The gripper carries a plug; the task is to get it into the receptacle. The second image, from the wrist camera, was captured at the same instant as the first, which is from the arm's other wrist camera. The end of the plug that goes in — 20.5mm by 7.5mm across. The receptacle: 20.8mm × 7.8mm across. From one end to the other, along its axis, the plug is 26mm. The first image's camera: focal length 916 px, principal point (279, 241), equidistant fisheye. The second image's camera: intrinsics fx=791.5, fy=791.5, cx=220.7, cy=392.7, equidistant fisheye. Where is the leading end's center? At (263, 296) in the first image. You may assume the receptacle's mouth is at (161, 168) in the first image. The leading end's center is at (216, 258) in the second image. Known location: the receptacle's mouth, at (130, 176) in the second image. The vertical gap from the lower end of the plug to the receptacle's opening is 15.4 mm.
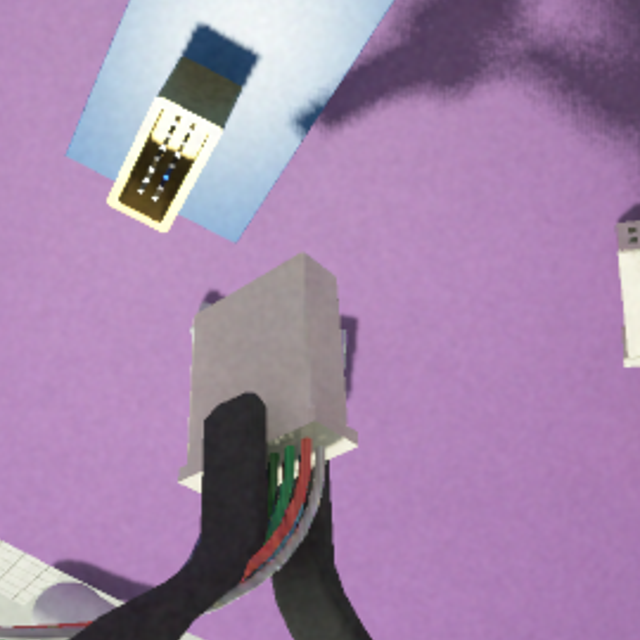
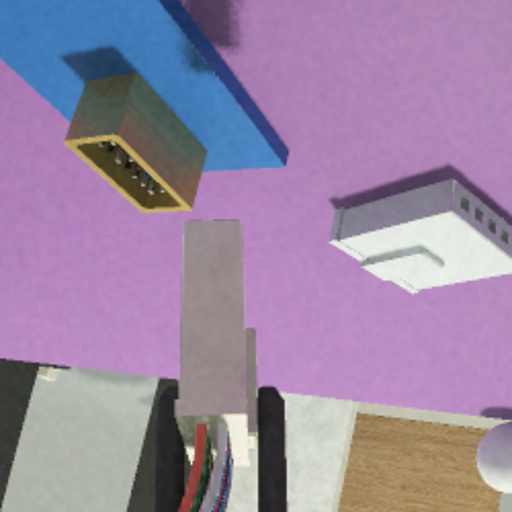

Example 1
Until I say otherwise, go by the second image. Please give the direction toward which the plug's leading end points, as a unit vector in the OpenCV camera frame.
[0.00, -0.94, 0.35]
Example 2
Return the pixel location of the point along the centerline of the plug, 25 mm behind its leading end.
(216, 432)
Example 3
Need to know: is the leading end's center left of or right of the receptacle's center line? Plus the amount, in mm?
right, 15.5 mm
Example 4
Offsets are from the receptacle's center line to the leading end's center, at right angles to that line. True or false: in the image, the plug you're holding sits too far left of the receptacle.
False
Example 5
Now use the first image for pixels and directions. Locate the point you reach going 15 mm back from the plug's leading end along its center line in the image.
(264, 387)
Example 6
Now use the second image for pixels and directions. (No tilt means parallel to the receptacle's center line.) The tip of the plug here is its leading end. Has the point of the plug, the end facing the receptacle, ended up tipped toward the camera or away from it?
Away from it
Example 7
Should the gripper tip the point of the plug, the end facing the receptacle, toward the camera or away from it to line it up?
Toward the camera
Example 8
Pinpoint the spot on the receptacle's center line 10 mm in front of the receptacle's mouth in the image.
(113, 232)
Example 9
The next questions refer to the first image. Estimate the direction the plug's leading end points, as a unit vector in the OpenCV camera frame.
[-0.02, -0.73, 0.68]
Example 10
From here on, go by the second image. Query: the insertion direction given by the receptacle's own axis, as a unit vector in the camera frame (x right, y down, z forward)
[0.22, -0.95, 0.22]
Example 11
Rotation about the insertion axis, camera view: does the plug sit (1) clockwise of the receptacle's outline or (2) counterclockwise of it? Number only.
1
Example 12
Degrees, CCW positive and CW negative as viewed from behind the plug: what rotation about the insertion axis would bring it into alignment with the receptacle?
24°
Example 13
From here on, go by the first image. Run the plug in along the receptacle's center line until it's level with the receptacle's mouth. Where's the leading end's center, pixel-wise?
(286, 225)
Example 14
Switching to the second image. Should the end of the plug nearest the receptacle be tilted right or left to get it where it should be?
right
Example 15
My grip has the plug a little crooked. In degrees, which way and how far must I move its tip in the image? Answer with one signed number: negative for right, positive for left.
-11°
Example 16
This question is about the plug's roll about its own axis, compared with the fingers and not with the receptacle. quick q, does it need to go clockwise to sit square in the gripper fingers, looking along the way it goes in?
yes
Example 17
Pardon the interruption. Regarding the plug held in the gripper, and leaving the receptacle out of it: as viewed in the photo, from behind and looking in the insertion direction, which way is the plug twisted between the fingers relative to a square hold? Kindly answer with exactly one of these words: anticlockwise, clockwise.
anticlockwise
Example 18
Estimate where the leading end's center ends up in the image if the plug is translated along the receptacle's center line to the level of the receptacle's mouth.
(240, 164)
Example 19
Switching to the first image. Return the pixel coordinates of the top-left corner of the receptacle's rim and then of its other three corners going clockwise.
(162, 106), (211, 132), (160, 224), (116, 201)
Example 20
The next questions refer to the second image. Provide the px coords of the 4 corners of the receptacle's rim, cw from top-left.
(73, 145), (114, 139), (182, 207), (144, 208)
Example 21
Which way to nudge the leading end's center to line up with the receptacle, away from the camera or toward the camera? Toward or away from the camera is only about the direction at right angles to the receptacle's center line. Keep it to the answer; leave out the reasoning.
away
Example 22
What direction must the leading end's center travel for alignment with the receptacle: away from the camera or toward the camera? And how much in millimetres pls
away, 13.5 mm
